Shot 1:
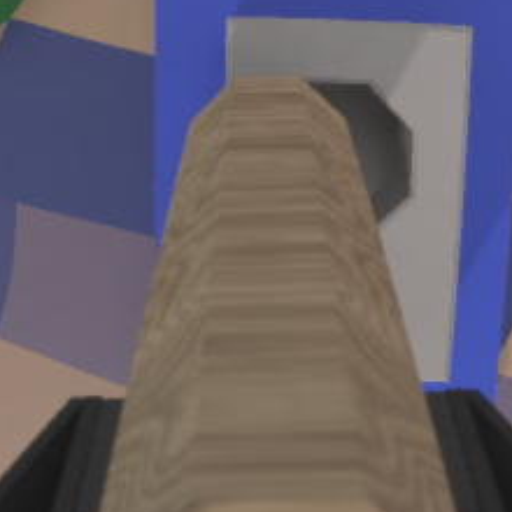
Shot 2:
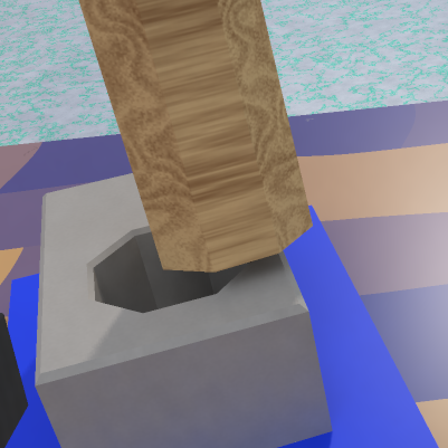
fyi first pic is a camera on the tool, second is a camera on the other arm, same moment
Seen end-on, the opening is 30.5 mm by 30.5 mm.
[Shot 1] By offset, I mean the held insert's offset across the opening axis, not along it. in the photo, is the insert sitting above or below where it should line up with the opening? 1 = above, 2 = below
1
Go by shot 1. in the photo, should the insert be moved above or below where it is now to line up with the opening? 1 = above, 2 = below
2
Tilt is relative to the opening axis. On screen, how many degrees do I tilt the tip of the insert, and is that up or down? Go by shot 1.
9°, down
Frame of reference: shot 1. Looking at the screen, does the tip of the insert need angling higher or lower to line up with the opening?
Lower
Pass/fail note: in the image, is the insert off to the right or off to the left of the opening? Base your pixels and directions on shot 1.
Off to the left
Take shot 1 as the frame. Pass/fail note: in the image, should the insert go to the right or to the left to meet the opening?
To the right
